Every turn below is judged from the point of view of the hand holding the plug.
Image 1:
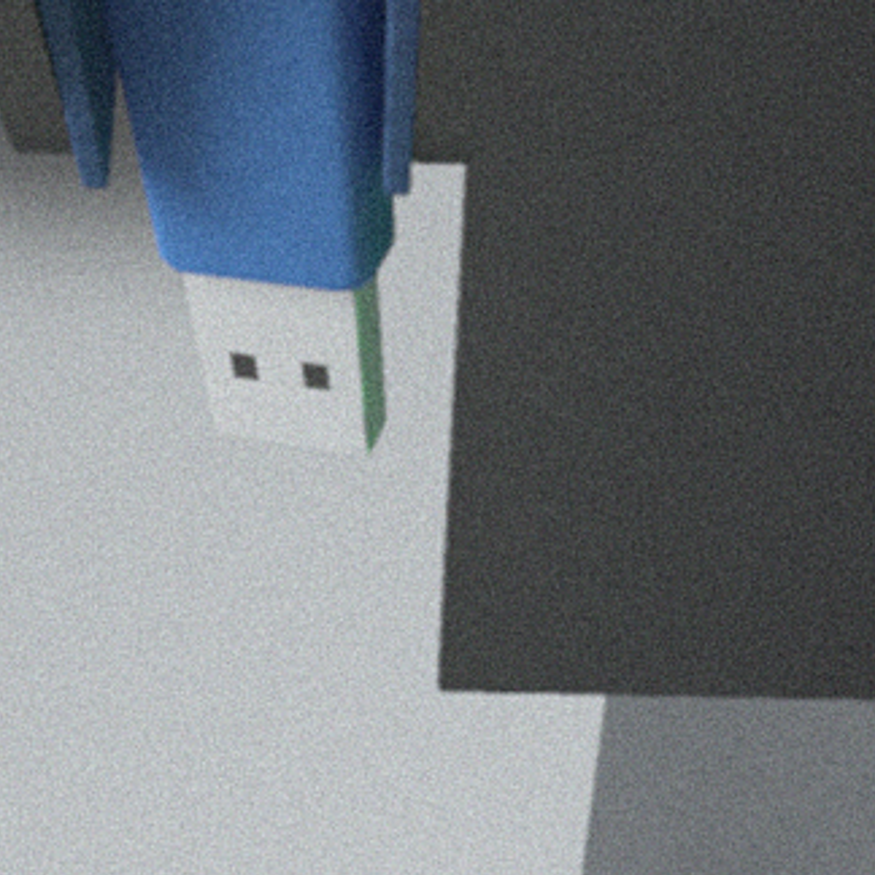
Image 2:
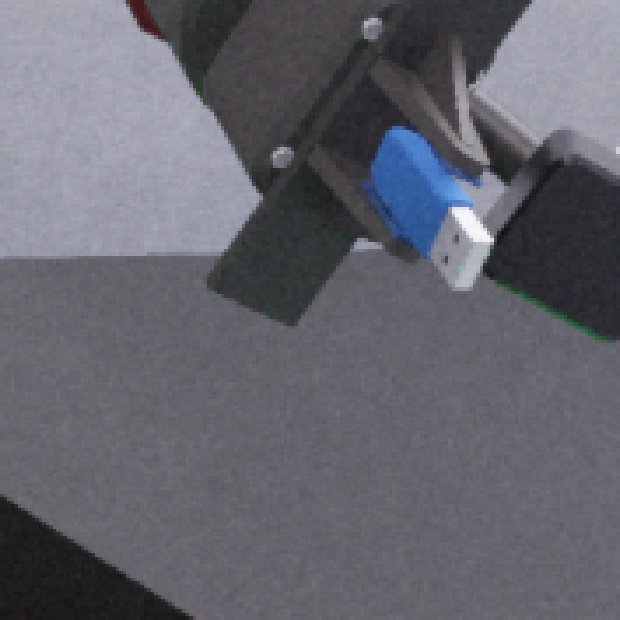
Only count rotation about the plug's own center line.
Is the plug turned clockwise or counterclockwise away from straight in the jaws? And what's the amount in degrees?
19 degrees clockwise
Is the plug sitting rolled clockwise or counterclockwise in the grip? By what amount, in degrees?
19 degrees clockwise
